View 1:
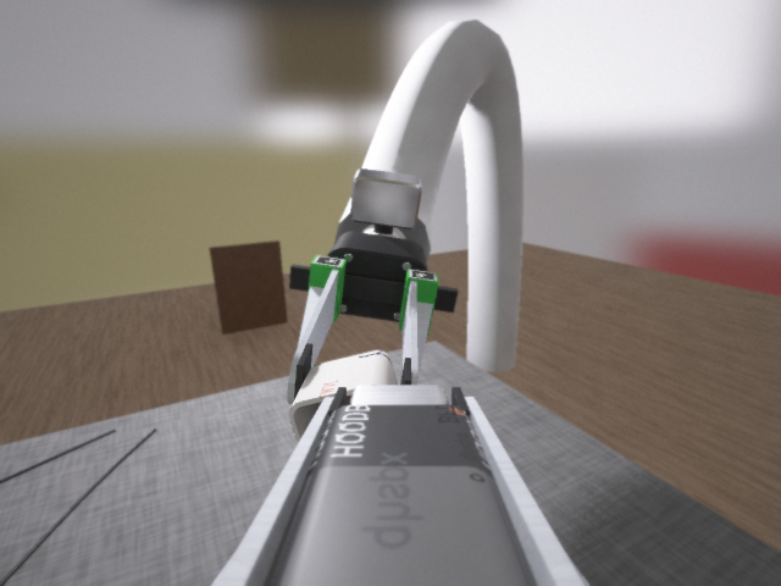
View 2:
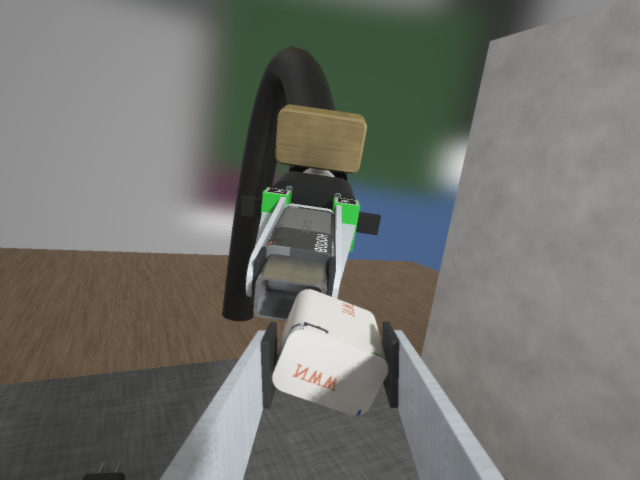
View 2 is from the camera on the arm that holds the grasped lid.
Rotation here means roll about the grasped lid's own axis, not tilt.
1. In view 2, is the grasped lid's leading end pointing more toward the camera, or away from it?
away

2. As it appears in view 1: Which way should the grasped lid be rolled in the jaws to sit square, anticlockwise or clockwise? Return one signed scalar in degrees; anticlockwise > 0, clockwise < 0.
-23

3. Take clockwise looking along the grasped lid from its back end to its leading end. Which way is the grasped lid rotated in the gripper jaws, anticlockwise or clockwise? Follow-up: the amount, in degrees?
23 degrees clockwise
